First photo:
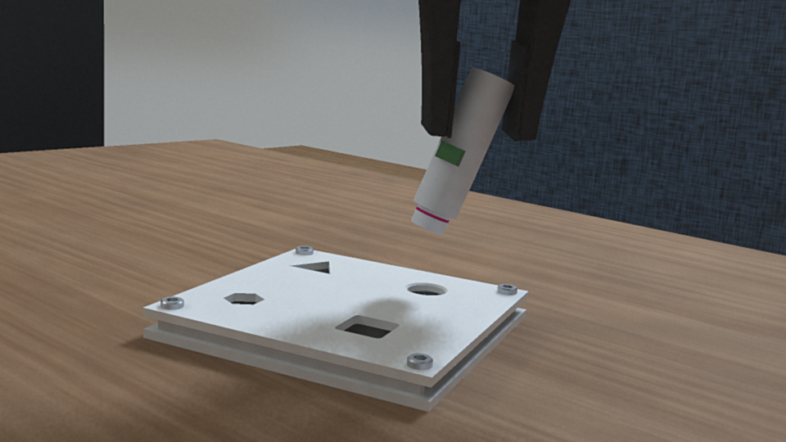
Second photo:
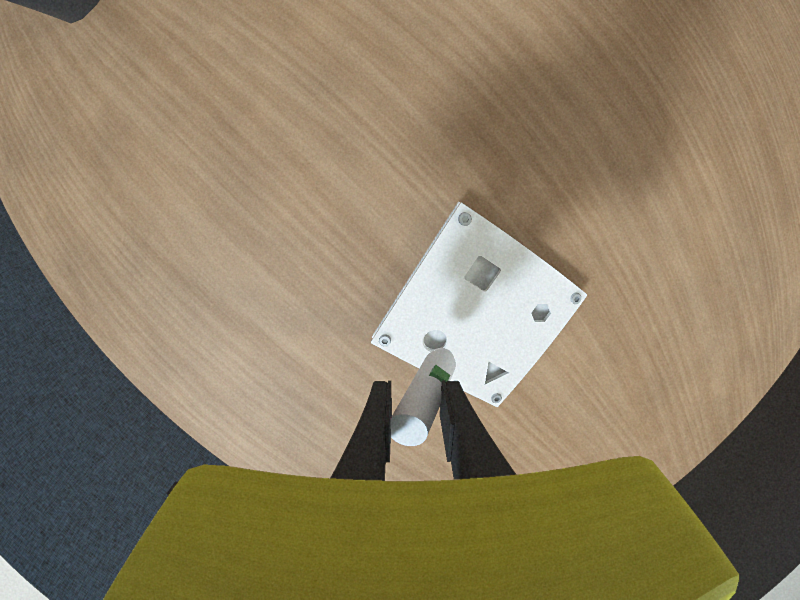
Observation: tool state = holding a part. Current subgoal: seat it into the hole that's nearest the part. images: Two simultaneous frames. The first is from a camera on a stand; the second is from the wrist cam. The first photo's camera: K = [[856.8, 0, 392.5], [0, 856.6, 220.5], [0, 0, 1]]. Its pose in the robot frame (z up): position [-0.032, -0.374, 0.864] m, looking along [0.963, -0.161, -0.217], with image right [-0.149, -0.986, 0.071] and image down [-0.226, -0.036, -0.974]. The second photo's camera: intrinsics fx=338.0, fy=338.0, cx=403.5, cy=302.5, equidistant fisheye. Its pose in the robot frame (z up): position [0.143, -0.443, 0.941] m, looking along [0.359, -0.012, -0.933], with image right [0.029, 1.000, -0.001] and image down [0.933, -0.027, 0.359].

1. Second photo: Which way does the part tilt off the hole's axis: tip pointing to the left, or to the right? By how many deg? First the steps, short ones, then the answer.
Tip at (443, 357)
50 mm back along its center line: (407, 430)
If it were straight, that would be at (457, 430)
The difference has a component of 49.7 px to the left
At about 2.91 px/mm, that's 49.7 / 2.91 = 17.1 mm
Its back end leans asin(17.1 / 50) = 20° that way, so its tip points to the right
=> right, 20 degrees
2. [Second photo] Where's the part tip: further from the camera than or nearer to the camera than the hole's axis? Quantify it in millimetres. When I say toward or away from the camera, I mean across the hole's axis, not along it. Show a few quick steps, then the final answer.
The second photo: tip at (443, 357), hole at (435, 341)
The first photo: tip at (426, 227), hole at (426, 288)
Let g be the gap along the axis, d the offset away from the second photo's camera, and s the offset to the right in the second photo
s ≈ 2.3 mm
In the second photo it looks 8.2 mm out along the axis: 0.47 g + 0.88 d - 0.01 s = 8.2
In the first photo it looks 18.9 mm out along the axis: 0.96 g + 0.27 d - 0.11 s = 18.9
Solving: g = 20.4 mm, d = -1.5 mm
=> nearer, 1.5 mm
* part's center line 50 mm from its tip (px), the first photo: (493, 78)
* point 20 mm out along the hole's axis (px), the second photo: (438, 360)
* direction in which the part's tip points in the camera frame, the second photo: [0.34, -0.38, 0.86]
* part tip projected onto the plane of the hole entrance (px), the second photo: (439, 337)
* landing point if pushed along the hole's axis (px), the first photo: (421, 290)
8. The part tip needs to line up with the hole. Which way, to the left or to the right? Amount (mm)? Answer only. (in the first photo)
right, 1.5 mm
